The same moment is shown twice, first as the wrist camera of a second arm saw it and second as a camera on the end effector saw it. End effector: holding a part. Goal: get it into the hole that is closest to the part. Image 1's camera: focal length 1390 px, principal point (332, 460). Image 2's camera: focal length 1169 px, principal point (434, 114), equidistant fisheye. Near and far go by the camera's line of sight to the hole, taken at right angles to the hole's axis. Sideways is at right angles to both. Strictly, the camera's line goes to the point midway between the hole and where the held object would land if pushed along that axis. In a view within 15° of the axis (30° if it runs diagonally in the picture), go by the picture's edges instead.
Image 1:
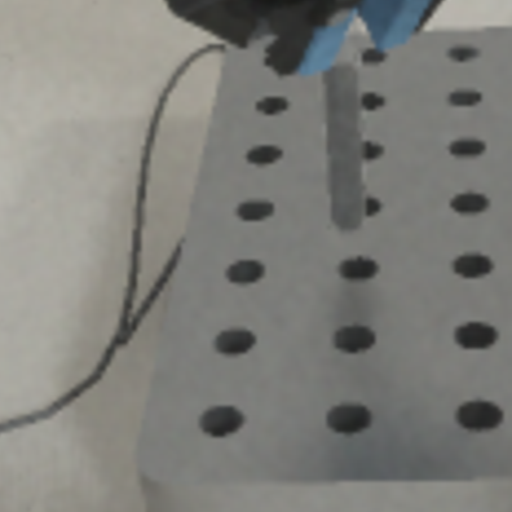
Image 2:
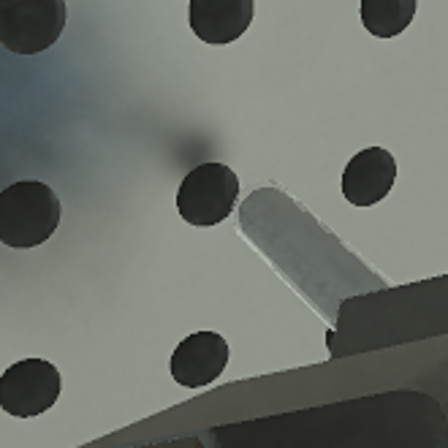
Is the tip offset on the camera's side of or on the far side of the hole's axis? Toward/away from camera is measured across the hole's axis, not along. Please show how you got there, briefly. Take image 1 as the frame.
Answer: Image 1: tip at (348, 225), hole at (358, 268)
Image 2: tip at (259, 208), hole at (208, 195)
Let g be the gap along the axis, d the offset away from image 1's camera, and s the offset to the right in image 1
s ≈ -1.5 mm
In image 1 it looks 9.5 mm out along the axis: 0.82 g + 0.57 d = 9.5
In image 2 it looks -3.1 mm across the axis (down is positive): -0.74 d + 0.67 s = -3.1
Solving: g = 9.6 mm, d = 2.8 mm
Answer: Far side

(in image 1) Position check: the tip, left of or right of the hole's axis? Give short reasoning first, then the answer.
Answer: Tip at (348, 225), hole at (358, 268)
Gap along the axis ≈ 9.6 mm
Pushed straight in, it lands at (350, 262)
Its miss has a component of 6.8 px left
Scale that way ≈ 4.5 px/mm
Offset = 6.8 / 4.5 = 1.5 mm
Answer: Left

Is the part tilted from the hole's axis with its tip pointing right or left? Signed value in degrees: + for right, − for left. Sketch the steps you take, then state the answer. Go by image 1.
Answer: Tip at (348, 225)
30 mm back along its center line: (342, 102)
If it were straight, that would be at (339, 100)
The difference has a component of 2.5 px right
At about 4.91 px/mm, that's 2.5 / 4.91 = 0.5 mm
Its rear end leans asin(0.5 / 30) = 1° that way, so its tip points left
Answer: -1

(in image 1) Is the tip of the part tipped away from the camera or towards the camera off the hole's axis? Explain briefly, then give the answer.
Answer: Tip at (348, 225)
30 mm back along its center line: (342, 102)
If it were straight, that would be at (339, 100)
The difference has a component of 2.2 px towards the camera
At about 2.39 px/mm, that's 2.2 / 2.39 = 0.9 mm
Its rear end leans asin(0.9 / 30) = 2° that way, so its tip points away from the camera
Answer: Away
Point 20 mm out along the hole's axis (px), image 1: (352, 190)
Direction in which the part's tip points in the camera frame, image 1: [0.05, 0.71, 0.70]
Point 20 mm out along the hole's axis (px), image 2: (276, 256)
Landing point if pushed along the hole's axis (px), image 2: (227, 181)
